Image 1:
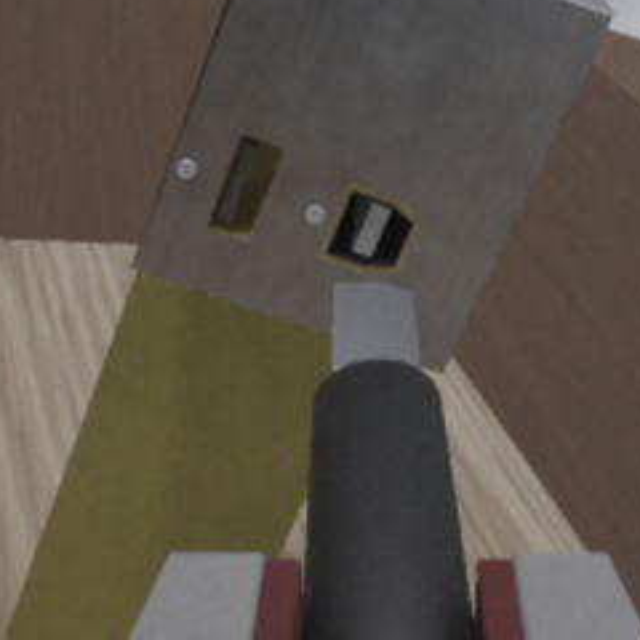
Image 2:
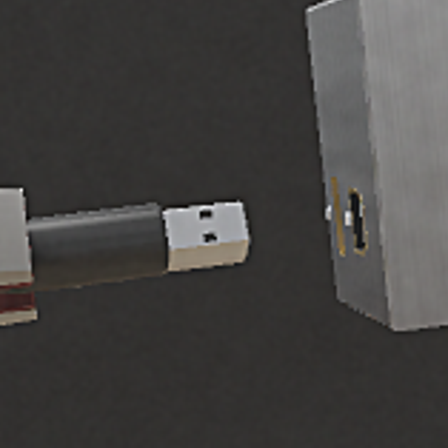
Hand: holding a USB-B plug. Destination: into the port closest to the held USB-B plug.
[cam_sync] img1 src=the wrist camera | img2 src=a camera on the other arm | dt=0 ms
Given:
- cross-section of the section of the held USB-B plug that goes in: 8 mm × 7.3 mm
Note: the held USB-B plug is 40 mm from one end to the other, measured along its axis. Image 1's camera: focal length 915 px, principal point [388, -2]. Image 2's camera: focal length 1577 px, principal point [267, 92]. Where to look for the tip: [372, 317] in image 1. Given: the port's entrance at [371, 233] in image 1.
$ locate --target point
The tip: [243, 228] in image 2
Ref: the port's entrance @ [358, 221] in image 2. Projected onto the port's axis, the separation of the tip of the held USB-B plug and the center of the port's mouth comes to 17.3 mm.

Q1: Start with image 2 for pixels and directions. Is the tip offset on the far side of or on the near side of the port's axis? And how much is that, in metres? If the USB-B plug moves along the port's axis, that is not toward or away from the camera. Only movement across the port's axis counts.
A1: 0.000 m
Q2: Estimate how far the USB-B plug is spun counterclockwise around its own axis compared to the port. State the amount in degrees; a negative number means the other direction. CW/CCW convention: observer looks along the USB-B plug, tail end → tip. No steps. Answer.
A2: 21
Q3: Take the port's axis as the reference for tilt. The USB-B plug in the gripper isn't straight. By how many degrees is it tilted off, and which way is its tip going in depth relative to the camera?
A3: 3°, tip away from the camera
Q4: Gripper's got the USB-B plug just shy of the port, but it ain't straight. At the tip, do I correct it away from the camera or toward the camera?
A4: Toward
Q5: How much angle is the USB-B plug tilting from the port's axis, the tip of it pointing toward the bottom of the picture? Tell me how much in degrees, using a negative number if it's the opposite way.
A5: 0
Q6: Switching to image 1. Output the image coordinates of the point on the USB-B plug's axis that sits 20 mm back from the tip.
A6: [381, 484]
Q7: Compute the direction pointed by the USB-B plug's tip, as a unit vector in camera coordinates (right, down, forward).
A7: [-0.05, -0.28, 0.96]
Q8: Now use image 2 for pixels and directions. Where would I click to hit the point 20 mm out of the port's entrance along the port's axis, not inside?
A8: [226, 238]
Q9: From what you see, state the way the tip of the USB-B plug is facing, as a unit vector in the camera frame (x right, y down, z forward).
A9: [0.97, -0.11, 0.21]
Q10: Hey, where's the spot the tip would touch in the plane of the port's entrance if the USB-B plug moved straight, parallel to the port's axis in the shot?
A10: [357, 214]
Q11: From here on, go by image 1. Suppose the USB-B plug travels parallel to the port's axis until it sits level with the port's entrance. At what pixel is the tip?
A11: [375, 225]
